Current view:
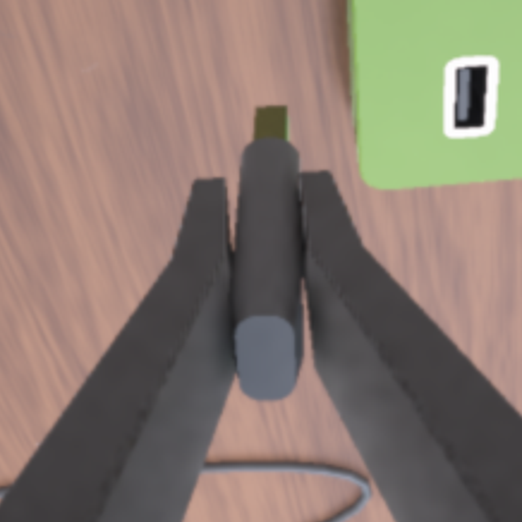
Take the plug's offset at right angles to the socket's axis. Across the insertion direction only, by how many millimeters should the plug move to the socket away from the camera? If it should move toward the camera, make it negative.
+7.4 mm
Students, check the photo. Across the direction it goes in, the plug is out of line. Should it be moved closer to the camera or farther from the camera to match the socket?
Farther
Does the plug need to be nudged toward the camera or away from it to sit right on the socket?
Away from it
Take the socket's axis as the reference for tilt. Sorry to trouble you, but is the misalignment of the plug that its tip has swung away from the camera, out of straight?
Yes
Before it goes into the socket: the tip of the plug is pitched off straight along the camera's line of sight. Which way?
Away from the lens
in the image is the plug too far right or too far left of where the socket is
too far left
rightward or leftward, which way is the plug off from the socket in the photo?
leftward
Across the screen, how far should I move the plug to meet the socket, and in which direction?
29.1 mm to the right
